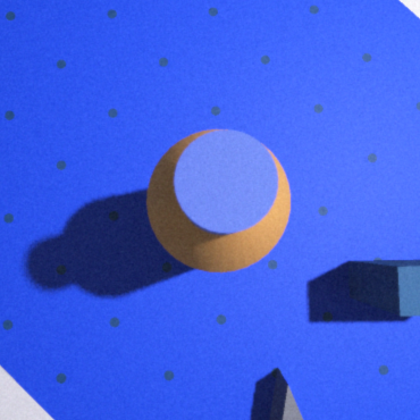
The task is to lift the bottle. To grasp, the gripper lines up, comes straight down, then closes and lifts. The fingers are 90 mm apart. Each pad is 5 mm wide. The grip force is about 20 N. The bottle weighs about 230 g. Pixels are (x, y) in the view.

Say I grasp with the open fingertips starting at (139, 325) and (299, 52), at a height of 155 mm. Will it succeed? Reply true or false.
true
